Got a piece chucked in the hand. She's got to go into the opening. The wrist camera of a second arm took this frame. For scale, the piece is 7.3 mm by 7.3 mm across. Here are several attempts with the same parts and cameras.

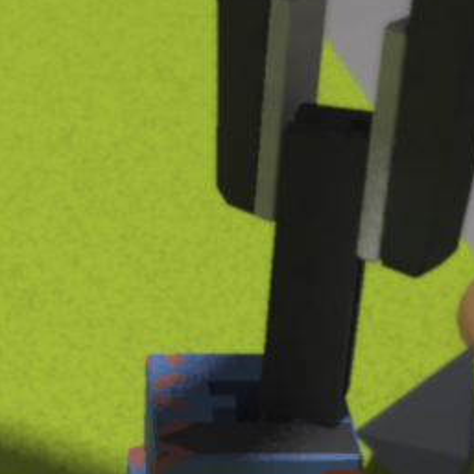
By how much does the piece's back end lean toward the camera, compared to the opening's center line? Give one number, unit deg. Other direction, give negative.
0

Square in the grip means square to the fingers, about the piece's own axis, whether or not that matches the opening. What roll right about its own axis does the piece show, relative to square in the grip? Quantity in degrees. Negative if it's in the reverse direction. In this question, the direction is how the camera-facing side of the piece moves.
25

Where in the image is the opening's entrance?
[249, 401]

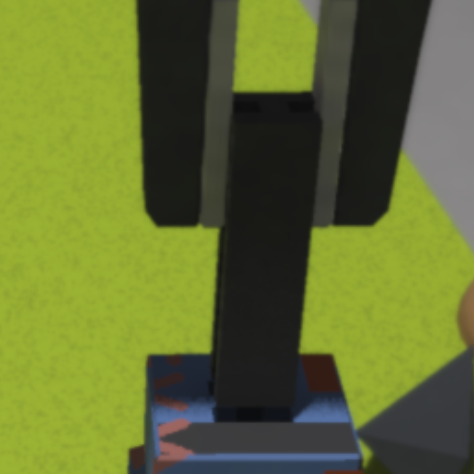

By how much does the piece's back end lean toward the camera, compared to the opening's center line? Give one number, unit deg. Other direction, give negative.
0

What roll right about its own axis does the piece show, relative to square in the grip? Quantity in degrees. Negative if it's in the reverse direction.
0

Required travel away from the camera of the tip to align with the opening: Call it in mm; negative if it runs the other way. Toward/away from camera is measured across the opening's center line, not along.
0.0

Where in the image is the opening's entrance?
[249, 401]

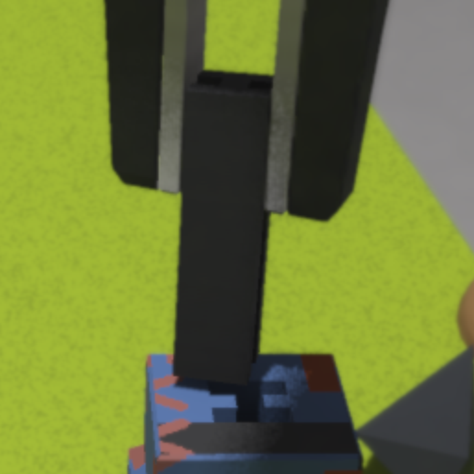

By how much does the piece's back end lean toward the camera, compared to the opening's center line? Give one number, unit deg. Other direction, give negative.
-4

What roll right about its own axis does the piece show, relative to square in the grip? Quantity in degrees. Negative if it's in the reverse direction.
9

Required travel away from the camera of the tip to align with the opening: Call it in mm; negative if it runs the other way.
-4.5

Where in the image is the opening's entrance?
[249, 401]

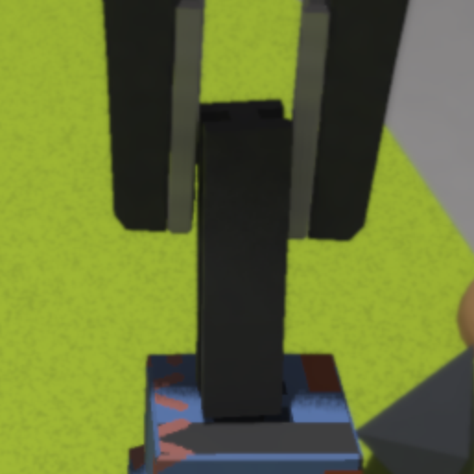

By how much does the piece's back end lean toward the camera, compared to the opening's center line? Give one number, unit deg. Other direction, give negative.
-2

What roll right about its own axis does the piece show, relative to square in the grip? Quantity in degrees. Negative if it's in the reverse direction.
8

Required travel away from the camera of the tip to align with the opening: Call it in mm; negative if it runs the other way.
0.7

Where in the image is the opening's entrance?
[249, 401]

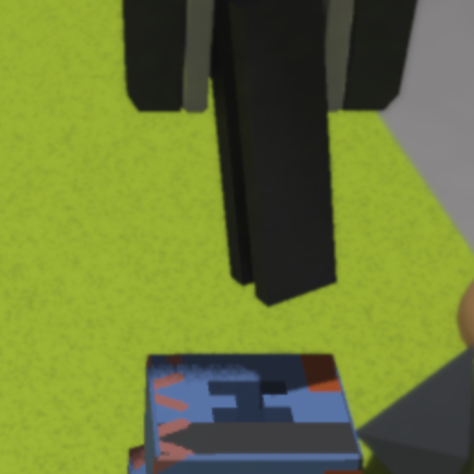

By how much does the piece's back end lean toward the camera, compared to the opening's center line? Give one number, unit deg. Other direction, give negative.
2

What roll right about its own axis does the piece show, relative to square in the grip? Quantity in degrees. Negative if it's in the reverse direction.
23

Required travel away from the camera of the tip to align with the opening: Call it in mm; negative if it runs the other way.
-4.0

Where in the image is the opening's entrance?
[249, 401]

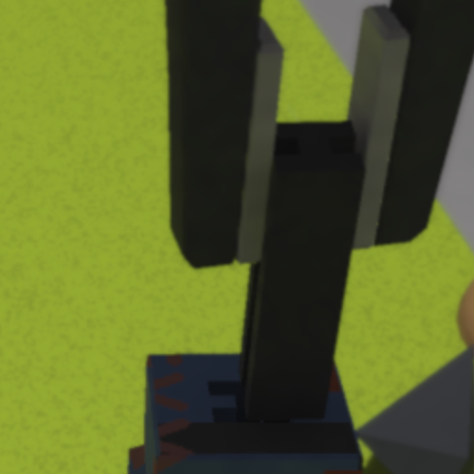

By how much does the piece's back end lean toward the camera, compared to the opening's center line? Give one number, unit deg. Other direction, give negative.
11

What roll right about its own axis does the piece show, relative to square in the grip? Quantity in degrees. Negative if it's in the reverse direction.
-10

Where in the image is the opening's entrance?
[249, 401]

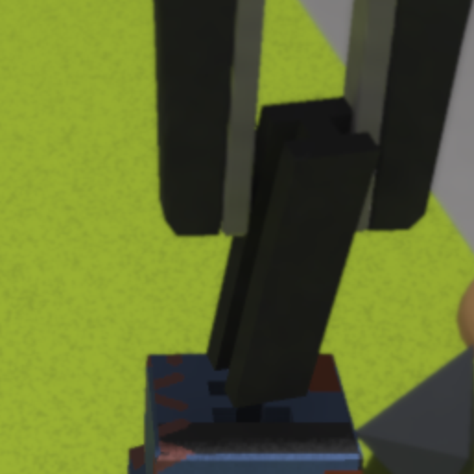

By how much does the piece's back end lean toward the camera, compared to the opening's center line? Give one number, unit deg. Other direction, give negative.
13

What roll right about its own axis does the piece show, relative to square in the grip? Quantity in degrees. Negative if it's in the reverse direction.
14

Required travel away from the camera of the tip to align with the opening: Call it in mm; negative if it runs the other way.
2.0

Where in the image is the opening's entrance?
[249, 401]
